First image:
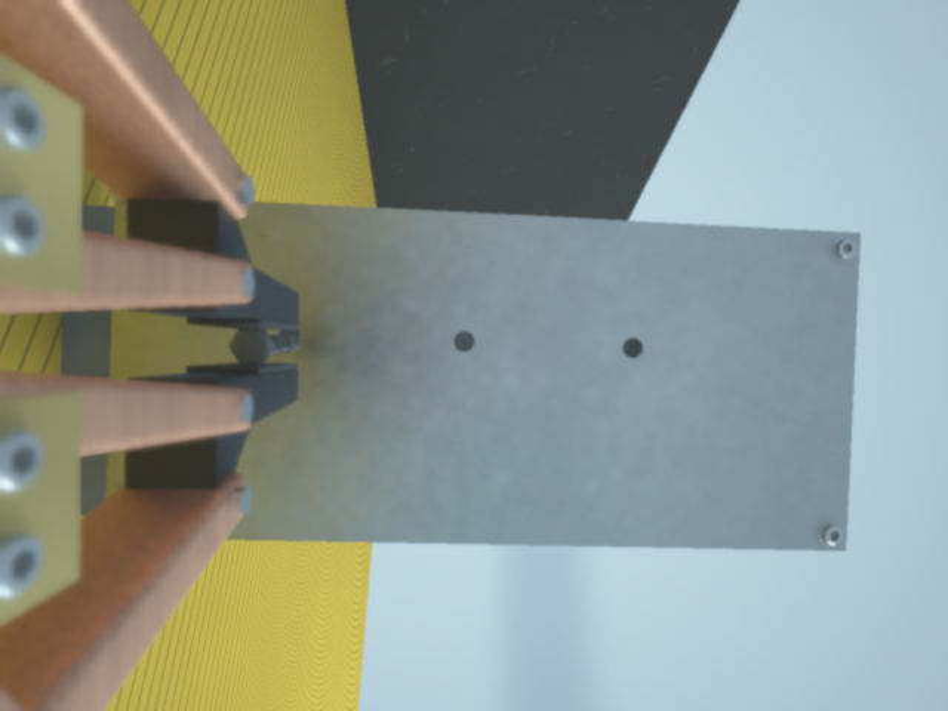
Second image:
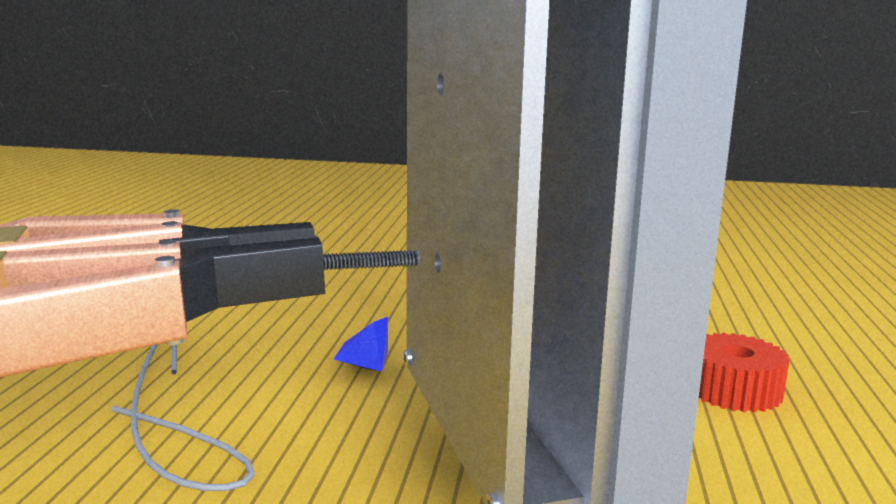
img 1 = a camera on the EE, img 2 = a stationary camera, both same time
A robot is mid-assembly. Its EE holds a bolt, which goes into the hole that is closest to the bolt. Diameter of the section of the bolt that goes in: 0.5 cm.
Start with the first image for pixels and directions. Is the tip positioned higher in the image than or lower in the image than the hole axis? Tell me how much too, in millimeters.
lower, 2.3 mm
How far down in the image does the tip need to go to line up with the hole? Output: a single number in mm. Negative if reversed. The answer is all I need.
-2.3
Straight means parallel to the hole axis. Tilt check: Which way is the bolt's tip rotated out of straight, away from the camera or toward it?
The tip is rotated 2.3° away from the camera.
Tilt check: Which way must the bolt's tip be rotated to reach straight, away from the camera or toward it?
The tip must be rotated 2.3° toward the camera.
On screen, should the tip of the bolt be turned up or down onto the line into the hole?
down
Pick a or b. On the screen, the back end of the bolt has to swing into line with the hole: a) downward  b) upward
b
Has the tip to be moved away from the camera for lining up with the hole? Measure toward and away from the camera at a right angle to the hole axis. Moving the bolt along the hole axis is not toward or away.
yes
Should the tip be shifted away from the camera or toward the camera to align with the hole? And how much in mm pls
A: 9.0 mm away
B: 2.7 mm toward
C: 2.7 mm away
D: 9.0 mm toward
C
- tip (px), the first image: (291, 342)
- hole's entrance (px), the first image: (289, 334)
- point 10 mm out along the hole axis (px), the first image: (279, 333)
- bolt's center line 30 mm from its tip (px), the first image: (259, 345)
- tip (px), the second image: (417, 257)
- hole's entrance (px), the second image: (437, 262)
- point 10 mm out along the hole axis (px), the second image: (405, 264)
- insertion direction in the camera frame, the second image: [0.96, -0.07, 0.27]
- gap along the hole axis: 6.8 mm
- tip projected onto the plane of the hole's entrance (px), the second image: (440, 256)
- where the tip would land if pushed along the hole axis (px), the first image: (298, 343)
